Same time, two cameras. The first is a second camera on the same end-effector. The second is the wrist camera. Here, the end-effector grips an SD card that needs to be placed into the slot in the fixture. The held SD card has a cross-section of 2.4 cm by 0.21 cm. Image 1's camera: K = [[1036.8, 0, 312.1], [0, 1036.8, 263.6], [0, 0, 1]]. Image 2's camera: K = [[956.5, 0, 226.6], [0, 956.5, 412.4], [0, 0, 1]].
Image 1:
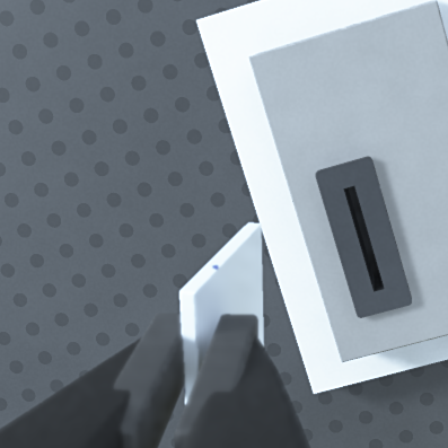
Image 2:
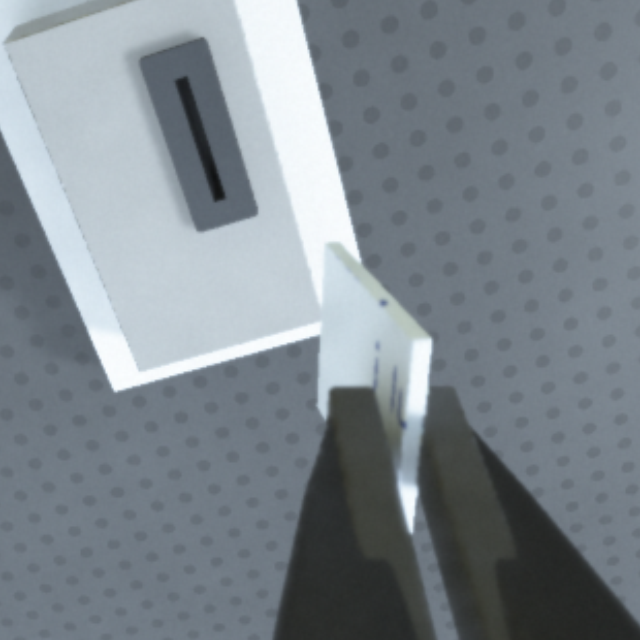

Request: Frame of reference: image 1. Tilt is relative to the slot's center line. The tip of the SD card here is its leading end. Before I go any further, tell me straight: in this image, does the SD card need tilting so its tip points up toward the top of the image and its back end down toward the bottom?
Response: No

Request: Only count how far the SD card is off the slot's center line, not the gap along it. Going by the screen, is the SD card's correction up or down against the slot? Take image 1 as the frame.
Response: The correction is down on the screen.

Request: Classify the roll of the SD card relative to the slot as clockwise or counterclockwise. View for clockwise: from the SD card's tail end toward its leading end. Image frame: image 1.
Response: Clockwise

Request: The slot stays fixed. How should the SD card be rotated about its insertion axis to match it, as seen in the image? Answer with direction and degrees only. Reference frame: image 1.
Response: counterclockwise 17 degrees

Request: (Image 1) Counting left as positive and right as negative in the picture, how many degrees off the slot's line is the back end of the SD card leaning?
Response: 9°
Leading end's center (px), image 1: [256, 294]
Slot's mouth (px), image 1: [364, 239]
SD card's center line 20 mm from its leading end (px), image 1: [218, 342]
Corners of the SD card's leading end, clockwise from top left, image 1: [248, 222], [261, 223], [264, 363], [252, 361]
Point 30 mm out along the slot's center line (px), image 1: [362, 274]
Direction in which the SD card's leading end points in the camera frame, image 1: [0.22, -0.32, 0.92]
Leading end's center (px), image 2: [327, 326]
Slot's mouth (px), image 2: [201, 141]
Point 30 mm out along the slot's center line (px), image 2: [202, 197]
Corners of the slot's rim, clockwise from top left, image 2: [174, 80], [187, 75], [226, 198], [214, 202]
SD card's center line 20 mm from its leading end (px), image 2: [375, 392]
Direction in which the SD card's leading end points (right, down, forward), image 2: [-0.19, -0.47, 0.86]
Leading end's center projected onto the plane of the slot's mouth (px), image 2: [287, 169]
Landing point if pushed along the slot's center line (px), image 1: [290, 213]
